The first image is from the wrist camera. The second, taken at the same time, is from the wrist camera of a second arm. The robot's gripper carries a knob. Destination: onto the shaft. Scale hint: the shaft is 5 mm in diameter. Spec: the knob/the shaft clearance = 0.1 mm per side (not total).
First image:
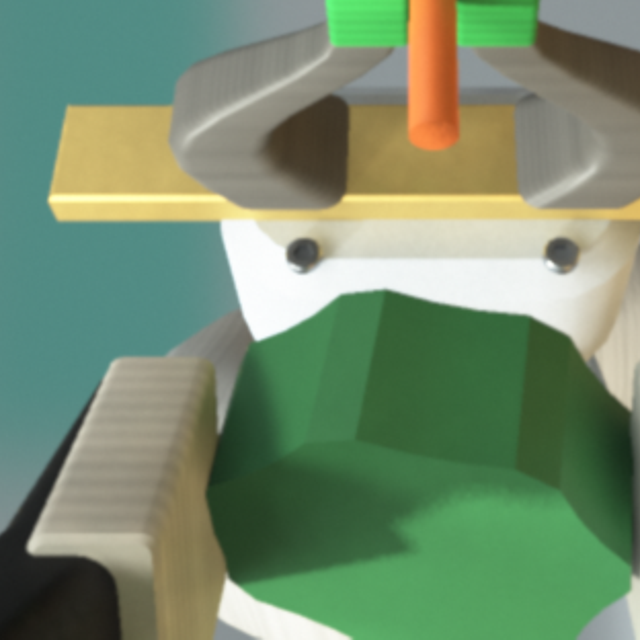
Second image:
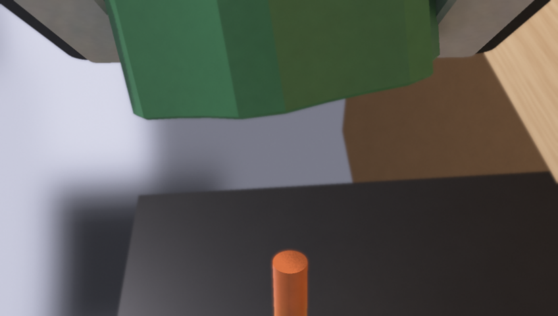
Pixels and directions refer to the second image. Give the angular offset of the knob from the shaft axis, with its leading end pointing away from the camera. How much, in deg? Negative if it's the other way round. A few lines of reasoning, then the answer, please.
If it were straight, the knob would be seen about 71° from end-on
It's seen about 81° from end-on
Its tail end leans 81 - 71 = 10° away from the camera, so its leading end points towards the camera
=> -10

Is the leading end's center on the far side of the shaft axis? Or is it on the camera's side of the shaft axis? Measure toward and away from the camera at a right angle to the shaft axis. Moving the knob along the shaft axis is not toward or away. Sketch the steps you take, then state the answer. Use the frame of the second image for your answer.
The second image: leading end at [286, 81], shaft at [290, 261]
The first image: leading end at [434, 412], shaft at [434, 135]
Let g be the gap along the axis, d the offset away from the second image's camera, and s the offset to the right in the second image
s ≈ -0.1 mm
In the second image it looks 20.1 mm out along the axis: 0.76 g + 0.65 d = 20.1
In the first image it looks 24.1 mm out along the axis: 0.82 g - 0.57 d = 24.1
Solving: g = 28.1 mm, d = -1.9 mm
=> camera's side

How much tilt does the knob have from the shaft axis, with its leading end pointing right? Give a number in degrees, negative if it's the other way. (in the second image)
8
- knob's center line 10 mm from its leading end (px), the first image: [417, 517]
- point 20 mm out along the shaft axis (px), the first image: [435, 319]
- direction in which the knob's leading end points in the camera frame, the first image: [0.14, -0.67, 0.73]
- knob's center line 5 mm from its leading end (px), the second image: [279, 36]
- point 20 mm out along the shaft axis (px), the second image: [288, 136]
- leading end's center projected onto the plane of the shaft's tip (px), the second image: [289, 270]
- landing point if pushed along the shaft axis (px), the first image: [432, 146]
